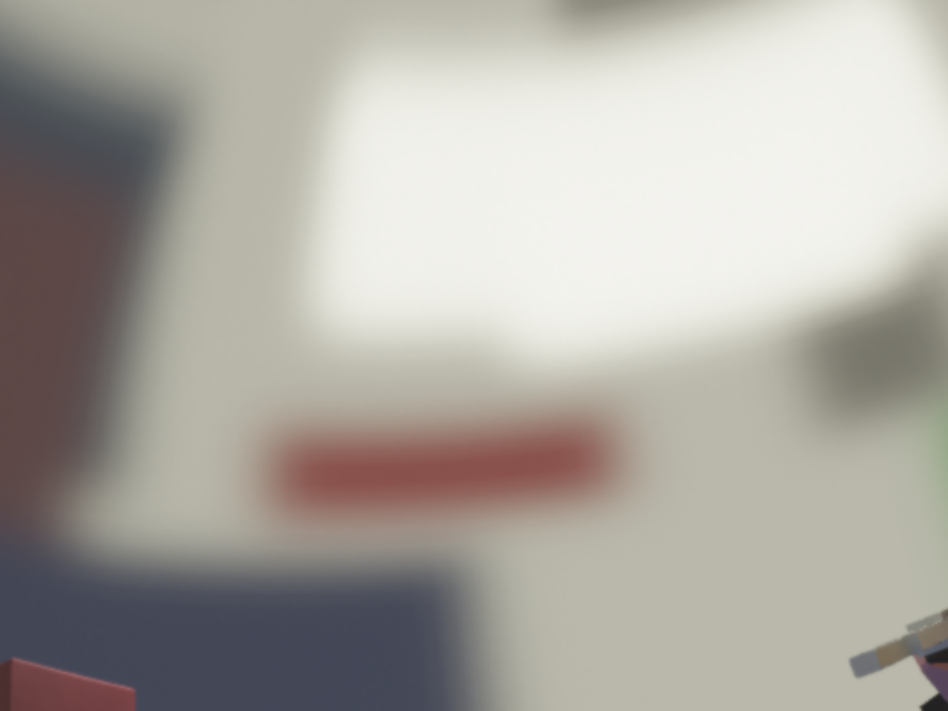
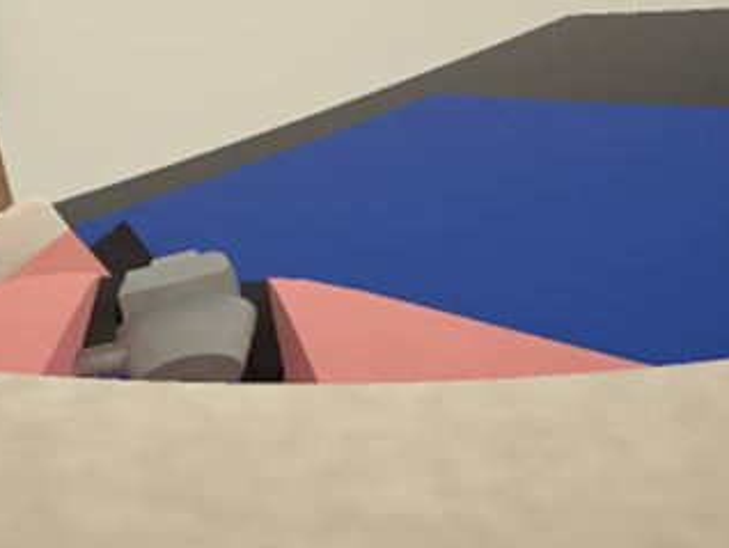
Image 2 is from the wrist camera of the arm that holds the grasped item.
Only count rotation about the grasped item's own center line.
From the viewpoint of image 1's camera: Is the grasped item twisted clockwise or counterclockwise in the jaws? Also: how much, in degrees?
Clockwise, 15°

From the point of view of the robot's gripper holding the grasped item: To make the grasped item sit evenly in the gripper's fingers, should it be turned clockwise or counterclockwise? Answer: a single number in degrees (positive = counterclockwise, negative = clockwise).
-15
